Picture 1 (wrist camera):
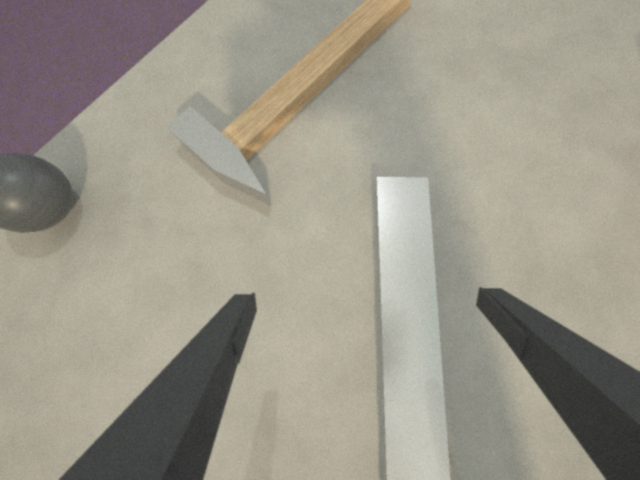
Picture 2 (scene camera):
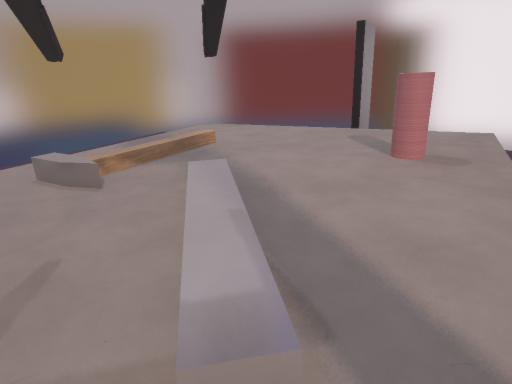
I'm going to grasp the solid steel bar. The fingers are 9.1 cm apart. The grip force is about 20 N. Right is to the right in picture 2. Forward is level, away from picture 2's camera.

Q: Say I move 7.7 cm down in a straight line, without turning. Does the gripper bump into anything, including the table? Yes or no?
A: No
